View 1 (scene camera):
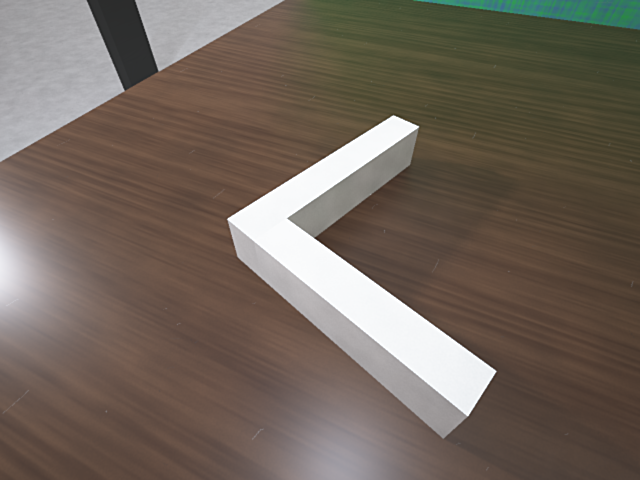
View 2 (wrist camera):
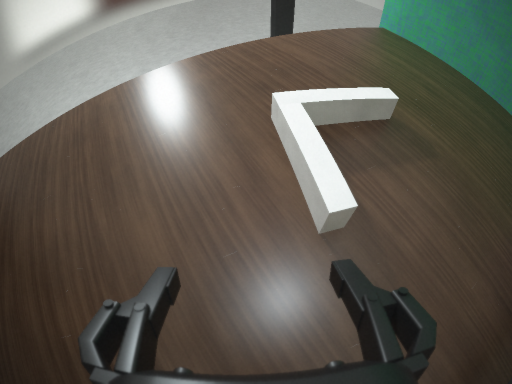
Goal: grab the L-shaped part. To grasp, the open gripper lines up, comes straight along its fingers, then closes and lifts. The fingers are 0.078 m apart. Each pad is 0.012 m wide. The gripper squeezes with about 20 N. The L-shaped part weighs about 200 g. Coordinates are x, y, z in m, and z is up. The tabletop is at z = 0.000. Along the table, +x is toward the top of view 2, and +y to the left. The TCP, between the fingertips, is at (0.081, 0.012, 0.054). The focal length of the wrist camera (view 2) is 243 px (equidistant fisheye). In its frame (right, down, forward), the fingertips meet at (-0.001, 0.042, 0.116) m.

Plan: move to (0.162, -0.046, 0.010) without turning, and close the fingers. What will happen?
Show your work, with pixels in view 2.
Open fingertips: (279, 193) and (366, 190)
Their height above the table: 0.010 m
Way in: clear.
The fingers overlap it by 0.040 m from their tips.
Width at the pads: 0.028 m
Once gripped, the pads press on it head-on.
Weight: about 200 g
Center of mass: (328, 125)
The pads can hold that.
Answer: It's held firmly, and lifts cleanly.

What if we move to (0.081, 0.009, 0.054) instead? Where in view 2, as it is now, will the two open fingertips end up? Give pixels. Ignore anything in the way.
(184, 277) and (335, 270)

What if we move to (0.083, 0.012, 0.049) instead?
(181, 275) and (327, 269)
